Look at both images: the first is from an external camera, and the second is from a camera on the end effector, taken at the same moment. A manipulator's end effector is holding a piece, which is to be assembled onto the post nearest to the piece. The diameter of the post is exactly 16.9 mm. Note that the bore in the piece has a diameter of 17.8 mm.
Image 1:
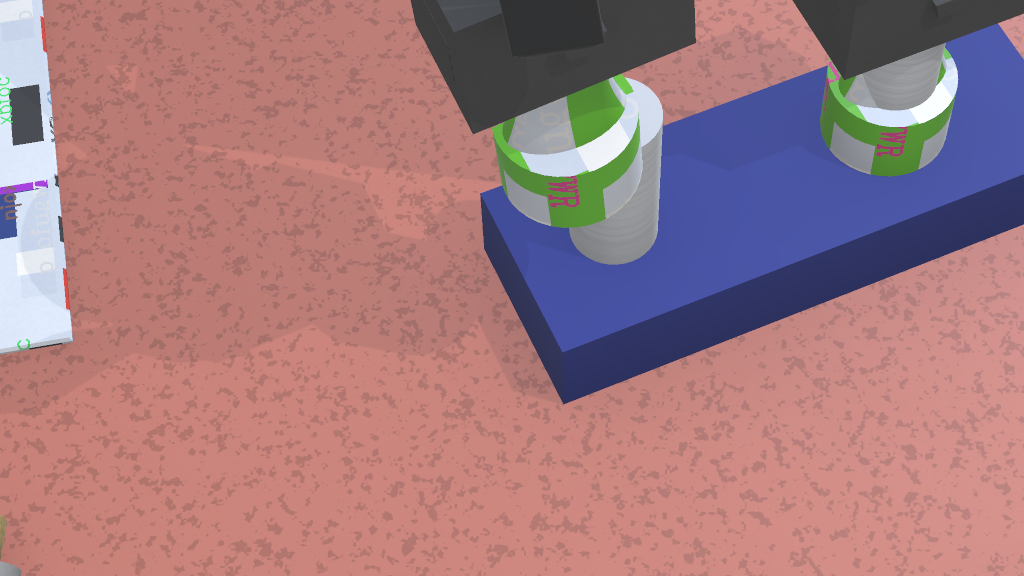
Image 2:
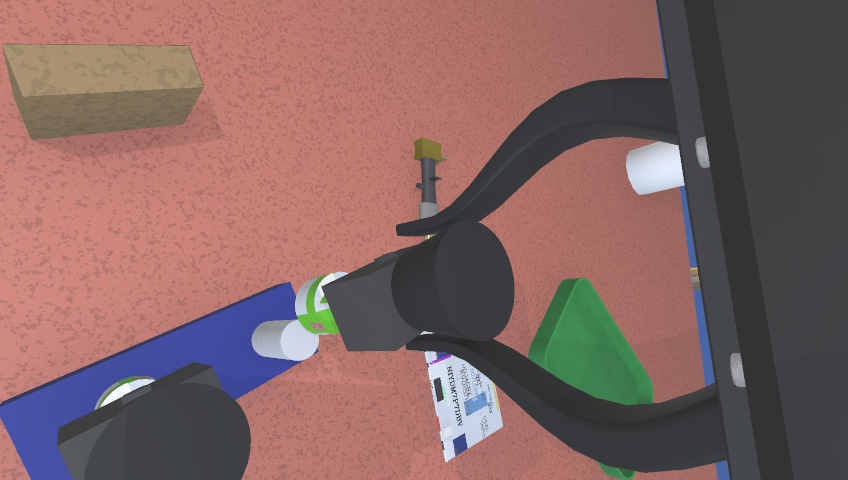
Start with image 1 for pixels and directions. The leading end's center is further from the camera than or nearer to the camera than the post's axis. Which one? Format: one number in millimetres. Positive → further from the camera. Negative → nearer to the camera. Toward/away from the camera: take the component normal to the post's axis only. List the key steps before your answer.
Image 1: leading end at (571, 168), post at (615, 114)
Image 2: leading end at (321, 305), post at (300, 339)
Let g be the gap along the axis, d the offset away from image 1's camera, and s the offset to the right in image 1
s ≈ -7.7 mm
In image 1 it looks -9.3 mm out along the axis: 0.6 g + 0.8 d + 0.01 s = -9.3
In image 2 it looks -14.7 mm across the axis (down is positive): 1.0 d + 0.09 s = -14.7
Solving: g = 3.3 mm, d = -14.0 mm
Answer: -14.0

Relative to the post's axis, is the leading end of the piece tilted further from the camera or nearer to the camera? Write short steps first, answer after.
If it were straight, the piece would be seen about 35° from end-on
It's seen about 33° from end-on
Its tail end leans 35 - 33 = 2° nearer to the camera, so its leading end points further from the camera
Answer: further

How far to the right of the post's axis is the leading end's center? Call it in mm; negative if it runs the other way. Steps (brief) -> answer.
Leading end at (571, 168), post at (615, 114)
Gap along the axis ≈ 3.4 mm
Pushed straight on, it lands at (571, 179)
Its miss has a component of 43.9 px to the left
Scale that way ≈ 5.7 px/mm
Offset = 43.9 / 5.7 = 7.7 mm
Answer: -7.7

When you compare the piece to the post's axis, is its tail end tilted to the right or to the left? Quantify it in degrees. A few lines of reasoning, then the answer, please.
Leading end at (571, 168)
30 mm back along its center line: (558, 65)
If it were straight, that would be at (569, 60)
The difference has a component of 11.4 px to the left
At about 6.21 px/mm, that's 11.4 / 6.21 = 1.8 mm
Its tail end leans asin(1.8 / 30) = 3° that way, so its leading end points to the right
Answer: 3° left
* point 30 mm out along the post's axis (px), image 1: (617, 5)
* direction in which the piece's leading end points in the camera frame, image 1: [0.09, 0.50, 0.86]
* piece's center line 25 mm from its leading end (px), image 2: (354, 299)
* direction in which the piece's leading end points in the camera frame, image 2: [-0.68, 0.19, 0.71]
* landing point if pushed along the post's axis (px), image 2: (318, 305)

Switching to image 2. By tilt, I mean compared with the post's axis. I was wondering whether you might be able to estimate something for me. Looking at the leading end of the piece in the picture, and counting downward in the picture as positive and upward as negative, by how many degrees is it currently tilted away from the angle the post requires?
+2°

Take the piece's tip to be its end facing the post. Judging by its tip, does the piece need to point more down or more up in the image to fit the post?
up
